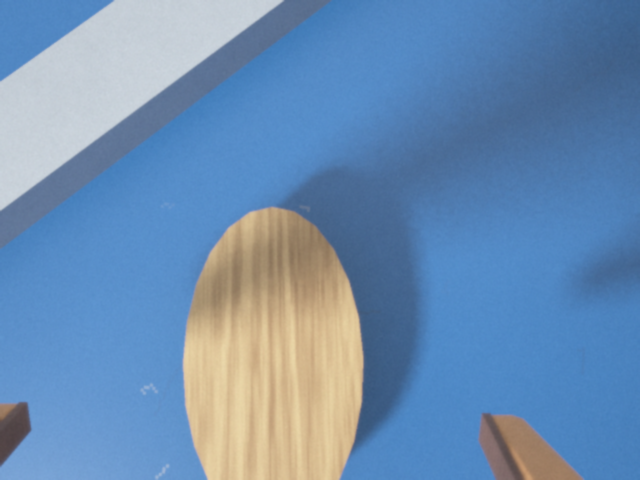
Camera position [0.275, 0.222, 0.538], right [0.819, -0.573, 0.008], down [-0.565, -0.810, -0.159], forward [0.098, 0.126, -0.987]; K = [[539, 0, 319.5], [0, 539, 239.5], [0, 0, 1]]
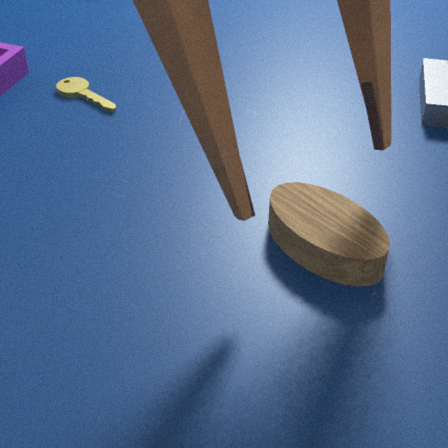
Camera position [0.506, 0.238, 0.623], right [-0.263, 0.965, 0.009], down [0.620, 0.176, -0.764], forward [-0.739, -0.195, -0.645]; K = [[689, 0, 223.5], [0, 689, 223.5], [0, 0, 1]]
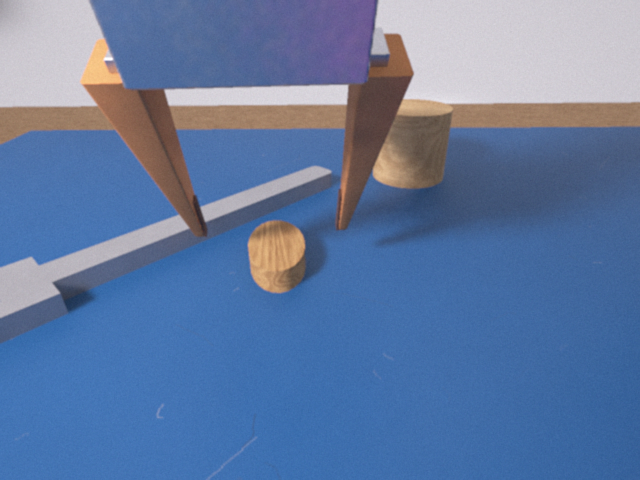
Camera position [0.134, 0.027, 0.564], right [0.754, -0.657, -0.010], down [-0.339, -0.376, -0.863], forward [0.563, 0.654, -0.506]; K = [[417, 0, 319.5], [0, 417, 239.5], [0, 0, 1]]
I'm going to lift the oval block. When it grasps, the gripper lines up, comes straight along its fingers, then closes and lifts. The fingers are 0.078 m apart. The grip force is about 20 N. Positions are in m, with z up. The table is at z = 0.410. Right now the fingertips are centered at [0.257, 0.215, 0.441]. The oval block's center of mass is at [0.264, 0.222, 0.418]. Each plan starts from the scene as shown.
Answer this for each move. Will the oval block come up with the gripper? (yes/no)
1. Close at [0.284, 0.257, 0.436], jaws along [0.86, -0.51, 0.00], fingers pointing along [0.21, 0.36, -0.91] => no
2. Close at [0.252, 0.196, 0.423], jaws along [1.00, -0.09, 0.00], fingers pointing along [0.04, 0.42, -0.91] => no
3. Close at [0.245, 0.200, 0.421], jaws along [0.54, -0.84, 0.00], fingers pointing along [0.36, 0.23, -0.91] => no
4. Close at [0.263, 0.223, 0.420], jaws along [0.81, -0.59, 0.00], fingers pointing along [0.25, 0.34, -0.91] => yes
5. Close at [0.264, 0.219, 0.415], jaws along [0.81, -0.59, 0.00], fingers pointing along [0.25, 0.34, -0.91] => yes
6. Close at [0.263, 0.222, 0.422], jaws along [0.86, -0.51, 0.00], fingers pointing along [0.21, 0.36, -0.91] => yes
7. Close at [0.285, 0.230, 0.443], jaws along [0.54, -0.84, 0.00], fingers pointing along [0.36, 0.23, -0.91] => no
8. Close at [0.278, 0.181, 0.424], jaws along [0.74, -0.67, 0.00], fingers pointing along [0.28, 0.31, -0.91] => no
